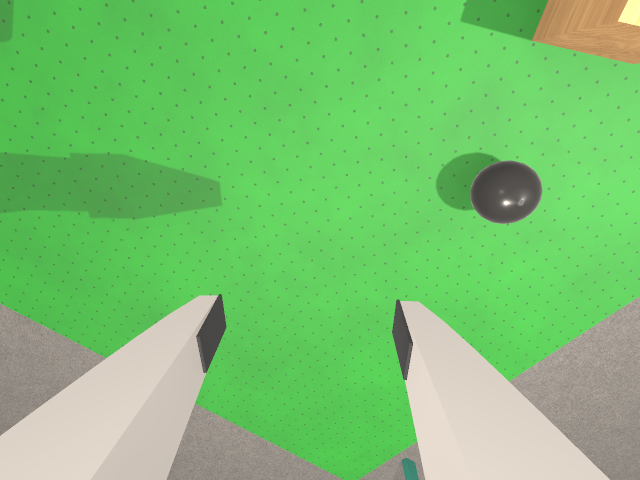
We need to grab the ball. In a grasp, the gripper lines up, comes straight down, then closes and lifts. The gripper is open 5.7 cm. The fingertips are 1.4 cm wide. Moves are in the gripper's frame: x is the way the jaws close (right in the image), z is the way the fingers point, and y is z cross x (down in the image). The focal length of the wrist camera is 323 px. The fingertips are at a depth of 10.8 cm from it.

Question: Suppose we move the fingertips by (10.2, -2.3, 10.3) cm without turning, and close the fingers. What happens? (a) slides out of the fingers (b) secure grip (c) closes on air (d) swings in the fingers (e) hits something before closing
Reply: b
